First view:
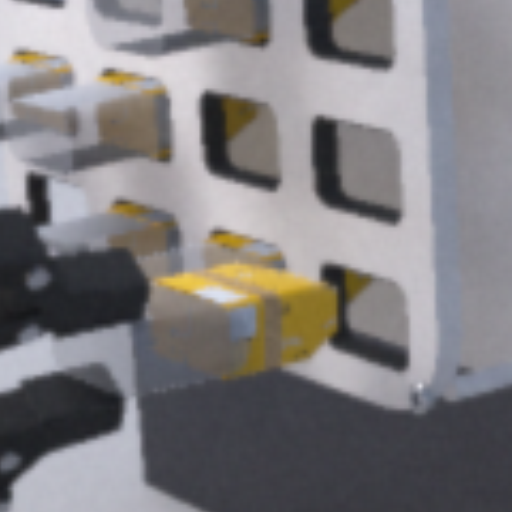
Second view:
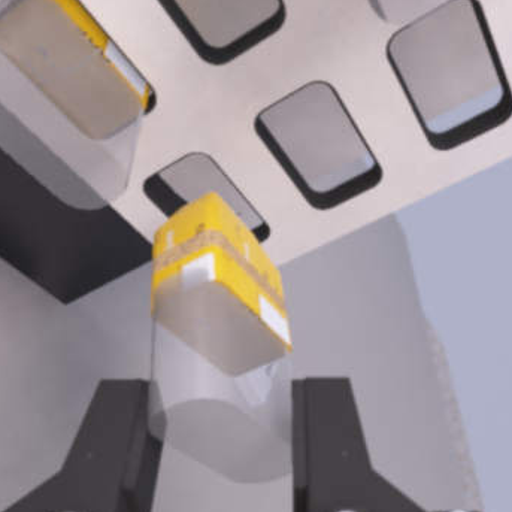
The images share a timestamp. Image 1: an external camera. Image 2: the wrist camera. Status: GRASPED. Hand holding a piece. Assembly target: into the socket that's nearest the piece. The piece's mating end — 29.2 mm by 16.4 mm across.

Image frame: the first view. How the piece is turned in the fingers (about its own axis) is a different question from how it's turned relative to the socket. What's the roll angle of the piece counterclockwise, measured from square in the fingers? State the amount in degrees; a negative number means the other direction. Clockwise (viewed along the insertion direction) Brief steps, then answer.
Across its tip, its midline runs from (311, 279) to (311, 324)
Square in the fingers, that would run from (318, 284) to (304, 319)
So it's rolled about 29° counterclockwise
So: 29
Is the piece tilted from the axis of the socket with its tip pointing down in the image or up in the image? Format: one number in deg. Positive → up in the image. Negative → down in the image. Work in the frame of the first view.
-2
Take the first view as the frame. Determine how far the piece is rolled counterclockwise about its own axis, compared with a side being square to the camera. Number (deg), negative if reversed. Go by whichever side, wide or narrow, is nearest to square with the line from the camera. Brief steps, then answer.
Across its tip, its midline runs from (311, 279) to (311, 324)
Square to the camera, that would run from (306, 278) to (316, 325)
So it's rolled about 19° clockwise
So: -19
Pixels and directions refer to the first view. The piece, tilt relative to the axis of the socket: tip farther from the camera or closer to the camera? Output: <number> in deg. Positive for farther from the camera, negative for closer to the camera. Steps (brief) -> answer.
If it were straight, the piece would be seen about 58° from end-on
It's seen about 54° from end-on
Its rear end leans 58 - 54 = 4° closer to the camera, so its tip points farther from the camera
So: 4
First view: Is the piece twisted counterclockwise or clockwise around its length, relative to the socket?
Clockwise
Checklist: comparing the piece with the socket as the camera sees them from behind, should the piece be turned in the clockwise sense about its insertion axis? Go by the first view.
No
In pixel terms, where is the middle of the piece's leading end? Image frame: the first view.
(311, 302)
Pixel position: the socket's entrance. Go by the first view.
(363, 316)
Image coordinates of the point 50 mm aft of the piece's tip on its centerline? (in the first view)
(120, 344)
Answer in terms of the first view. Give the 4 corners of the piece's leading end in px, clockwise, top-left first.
(285, 271), (337, 287), (337, 333), (285, 316)
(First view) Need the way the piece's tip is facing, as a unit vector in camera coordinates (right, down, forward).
[0.86, -0.23, 0.45]
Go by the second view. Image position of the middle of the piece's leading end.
(218, 224)
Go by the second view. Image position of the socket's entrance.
(209, 211)
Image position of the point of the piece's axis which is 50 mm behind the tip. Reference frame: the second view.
(230, 411)
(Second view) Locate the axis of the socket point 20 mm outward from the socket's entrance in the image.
(205, 265)
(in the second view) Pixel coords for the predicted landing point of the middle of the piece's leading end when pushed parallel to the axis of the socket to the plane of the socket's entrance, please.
(219, 194)
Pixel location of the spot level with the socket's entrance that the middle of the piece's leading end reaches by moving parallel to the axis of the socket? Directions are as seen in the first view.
(355, 290)
